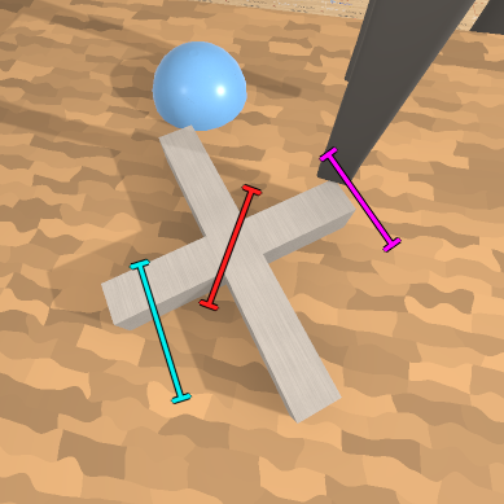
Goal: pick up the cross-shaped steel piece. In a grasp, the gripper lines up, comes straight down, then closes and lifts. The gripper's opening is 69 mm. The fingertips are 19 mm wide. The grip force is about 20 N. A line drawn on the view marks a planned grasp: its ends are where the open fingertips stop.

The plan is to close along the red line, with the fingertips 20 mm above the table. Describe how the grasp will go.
It's held firmly, and lifts cleanly.
